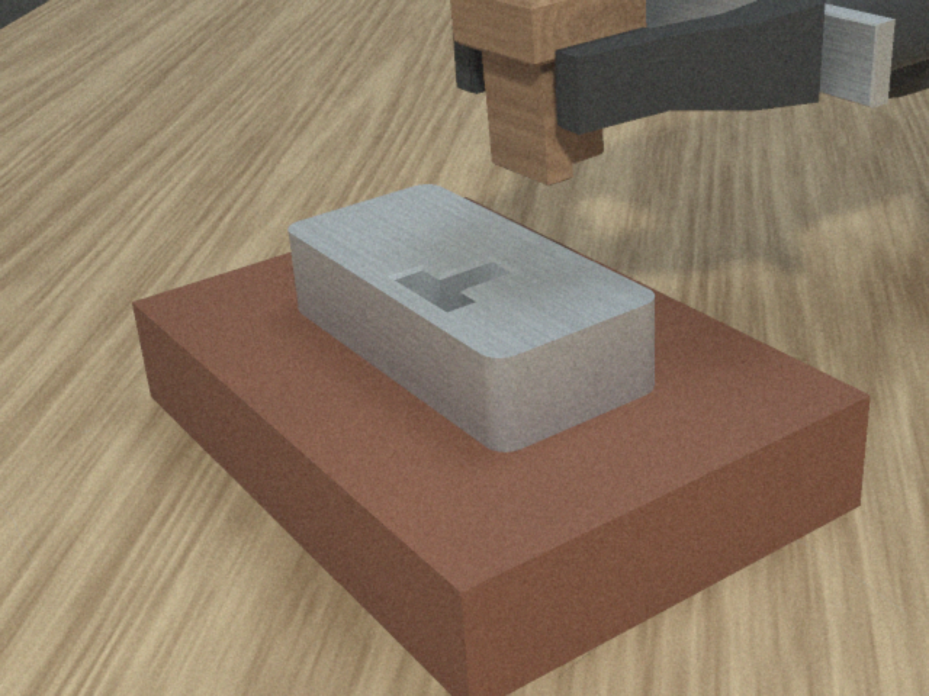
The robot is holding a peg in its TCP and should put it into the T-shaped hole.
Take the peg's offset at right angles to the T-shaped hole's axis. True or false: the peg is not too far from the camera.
False
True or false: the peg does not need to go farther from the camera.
True
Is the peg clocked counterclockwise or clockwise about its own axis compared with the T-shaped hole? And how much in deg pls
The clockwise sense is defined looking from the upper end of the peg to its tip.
0°
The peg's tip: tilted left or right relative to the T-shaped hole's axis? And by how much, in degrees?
2° right
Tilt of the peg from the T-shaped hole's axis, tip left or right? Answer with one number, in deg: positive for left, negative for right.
-2
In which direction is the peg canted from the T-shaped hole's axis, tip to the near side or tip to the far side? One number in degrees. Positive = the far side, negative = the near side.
-1
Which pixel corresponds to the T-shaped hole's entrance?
(462, 277)
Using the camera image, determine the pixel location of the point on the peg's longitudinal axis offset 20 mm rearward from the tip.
(551, 81)
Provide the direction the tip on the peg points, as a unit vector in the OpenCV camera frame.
[0.09, 0.88, 0.46]
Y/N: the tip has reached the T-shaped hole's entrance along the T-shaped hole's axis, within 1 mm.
No
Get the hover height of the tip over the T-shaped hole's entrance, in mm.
19.6
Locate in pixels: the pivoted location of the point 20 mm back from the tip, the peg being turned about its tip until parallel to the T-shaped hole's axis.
(554, 81)
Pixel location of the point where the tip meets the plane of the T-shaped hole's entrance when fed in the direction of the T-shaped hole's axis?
(559, 238)
